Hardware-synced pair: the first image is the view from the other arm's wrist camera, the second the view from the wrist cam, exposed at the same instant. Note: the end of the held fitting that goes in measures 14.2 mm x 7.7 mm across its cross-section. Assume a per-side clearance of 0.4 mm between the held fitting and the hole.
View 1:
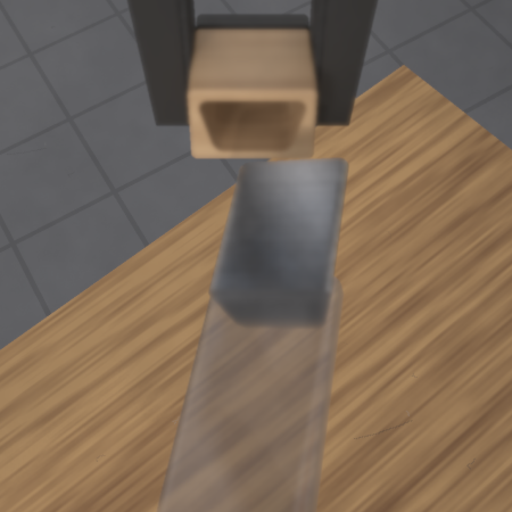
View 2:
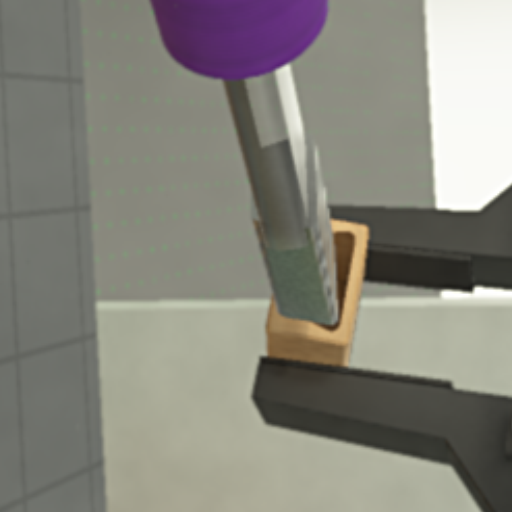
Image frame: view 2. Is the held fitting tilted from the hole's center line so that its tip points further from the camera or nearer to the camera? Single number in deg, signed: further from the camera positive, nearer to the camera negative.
-11.4
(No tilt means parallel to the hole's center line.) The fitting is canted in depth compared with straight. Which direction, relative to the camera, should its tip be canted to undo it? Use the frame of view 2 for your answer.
Away from the camera
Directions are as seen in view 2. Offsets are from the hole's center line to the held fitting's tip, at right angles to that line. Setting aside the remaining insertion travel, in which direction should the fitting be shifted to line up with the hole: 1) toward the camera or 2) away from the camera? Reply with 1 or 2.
2
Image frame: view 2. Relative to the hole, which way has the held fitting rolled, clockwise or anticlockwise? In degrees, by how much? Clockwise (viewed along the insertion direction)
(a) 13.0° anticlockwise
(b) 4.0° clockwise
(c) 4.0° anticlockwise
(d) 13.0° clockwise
a
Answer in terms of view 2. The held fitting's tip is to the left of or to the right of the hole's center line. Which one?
left
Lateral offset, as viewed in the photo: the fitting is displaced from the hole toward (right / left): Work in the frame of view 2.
Left
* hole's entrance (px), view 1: (252, 126)
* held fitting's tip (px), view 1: (298, 180)
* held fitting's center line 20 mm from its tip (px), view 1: (274, 305)
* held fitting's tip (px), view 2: (306, 281)
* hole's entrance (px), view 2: (317, 276)
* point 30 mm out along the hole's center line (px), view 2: (321, 175)
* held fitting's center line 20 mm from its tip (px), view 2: (283, 184)
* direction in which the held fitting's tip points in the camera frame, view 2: [0.20, 0.64, 0.75]
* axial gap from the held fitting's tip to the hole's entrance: 11.9 mm
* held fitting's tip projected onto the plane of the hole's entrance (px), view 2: (305, 316)
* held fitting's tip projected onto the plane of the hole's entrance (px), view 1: (294, 129)
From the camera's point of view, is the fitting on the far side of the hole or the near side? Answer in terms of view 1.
The far side
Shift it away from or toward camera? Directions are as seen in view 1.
Toward
